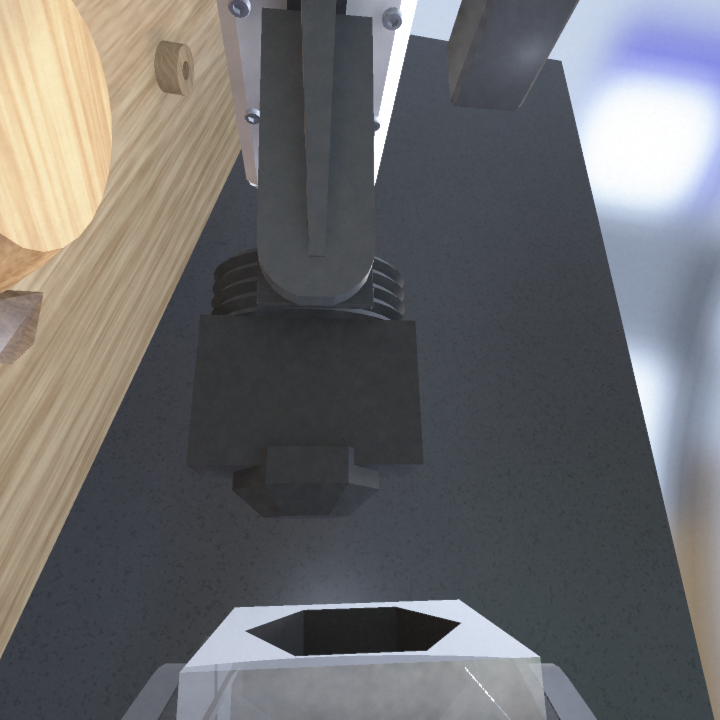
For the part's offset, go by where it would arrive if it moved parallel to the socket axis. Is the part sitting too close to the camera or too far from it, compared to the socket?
Too far
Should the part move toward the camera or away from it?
toward
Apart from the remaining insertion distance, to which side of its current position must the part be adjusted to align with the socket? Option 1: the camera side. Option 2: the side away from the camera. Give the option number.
1
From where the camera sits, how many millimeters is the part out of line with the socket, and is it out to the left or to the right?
8.4 mm, to the left
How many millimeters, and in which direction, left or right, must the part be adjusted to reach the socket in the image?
8.4 mm, right
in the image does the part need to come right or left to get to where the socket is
right
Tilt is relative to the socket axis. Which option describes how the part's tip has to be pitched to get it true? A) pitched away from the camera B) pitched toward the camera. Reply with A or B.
A
